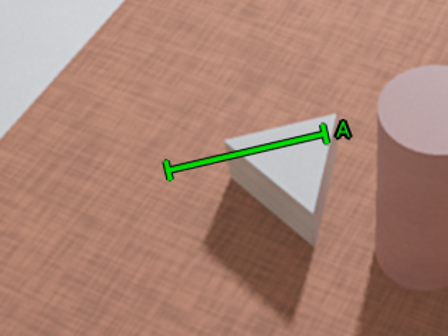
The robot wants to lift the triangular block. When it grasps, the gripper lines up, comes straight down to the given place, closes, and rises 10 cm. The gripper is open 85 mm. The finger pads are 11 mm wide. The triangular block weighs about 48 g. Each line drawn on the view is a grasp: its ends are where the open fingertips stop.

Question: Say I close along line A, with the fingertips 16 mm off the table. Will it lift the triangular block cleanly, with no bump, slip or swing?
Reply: No
